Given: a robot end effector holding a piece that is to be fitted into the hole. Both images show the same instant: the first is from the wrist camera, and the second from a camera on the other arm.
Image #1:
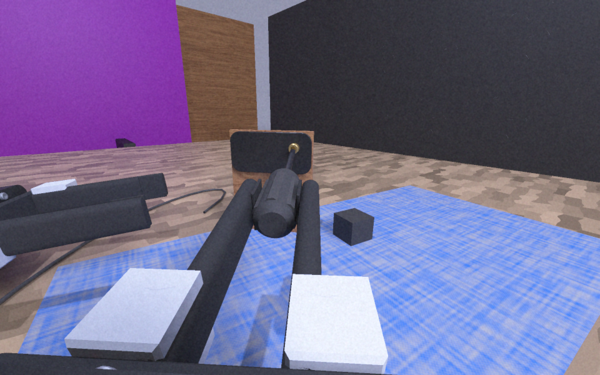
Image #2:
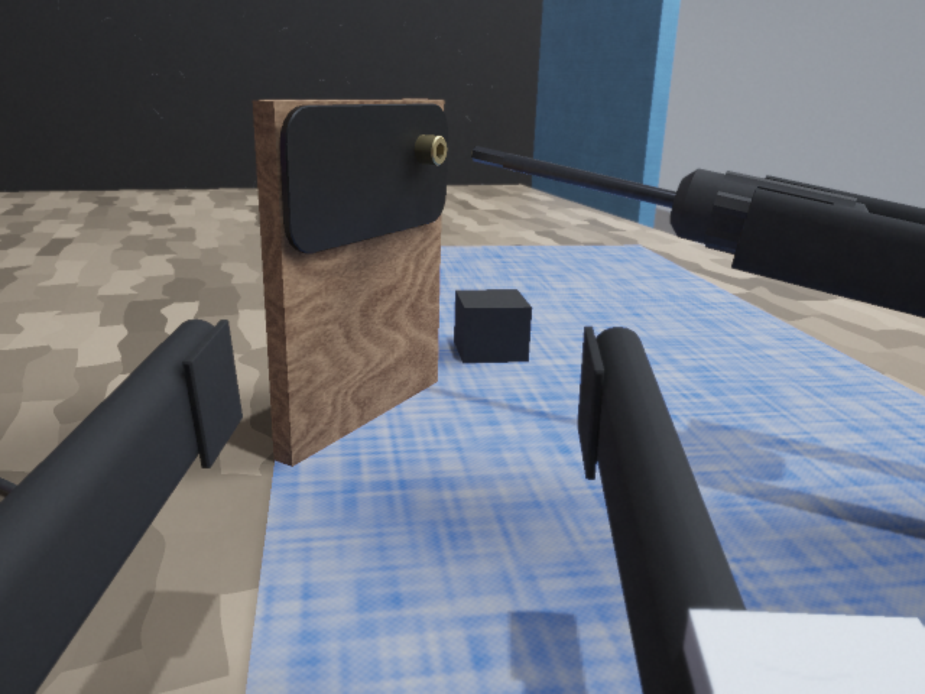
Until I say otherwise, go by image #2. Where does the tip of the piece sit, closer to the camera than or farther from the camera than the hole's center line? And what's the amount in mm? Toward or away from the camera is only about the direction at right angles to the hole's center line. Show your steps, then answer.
Image #2: tip at [474, 153], hole at [440, 150]
Image #1: tip at [292, 151], hole at [293, 149]
Let g be the gap along the axis, d the offset away from image #2's camera, and s the offset downward in image #2
s ≈ -0.1 mm
In image #2 it looks 9.8 mm out along the axis: 0.85 g + 0.53 d = 9.8
In image #1 it looks 1.2 mm out along the axis: 0.22 g - 0.66 d + 0.72 s = 1.2
Solving: g = 10.5 mm, d = 1.6 mm
Answer: farther, 1.6 mm
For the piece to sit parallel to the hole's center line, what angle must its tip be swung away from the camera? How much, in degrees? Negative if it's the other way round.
6
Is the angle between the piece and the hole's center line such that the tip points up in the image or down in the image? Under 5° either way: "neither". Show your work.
Tip at [474, 153]
50 mm back along its center line: [643, 192]
If it were straight, that would be at [644, 168]
The difference has a component of 25.2 px down in the image
At about 3.97 px/mm, that's 25.2 / 3.97 = 6.3 mm
Its back end leans asin(6.3 / 50) = 7° that way, so its tip points up in the image
Answer: up
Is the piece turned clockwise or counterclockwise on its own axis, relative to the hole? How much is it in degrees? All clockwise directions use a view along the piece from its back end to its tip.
Hard to tell from this view: somewhere between 8° clockwise and 35° counterclockwise. A closer look or another angle would help.
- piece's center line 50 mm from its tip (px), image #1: [286, 175]
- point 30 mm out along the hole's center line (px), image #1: [285, 155]
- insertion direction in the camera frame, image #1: [0.15, -0.29, 0.95]
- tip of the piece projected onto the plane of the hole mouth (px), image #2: [443, 150]
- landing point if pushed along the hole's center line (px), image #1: [295, 149]
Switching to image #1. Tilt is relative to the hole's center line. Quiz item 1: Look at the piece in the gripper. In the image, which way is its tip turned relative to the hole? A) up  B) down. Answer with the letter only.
A
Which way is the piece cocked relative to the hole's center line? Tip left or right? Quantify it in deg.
left, 5°
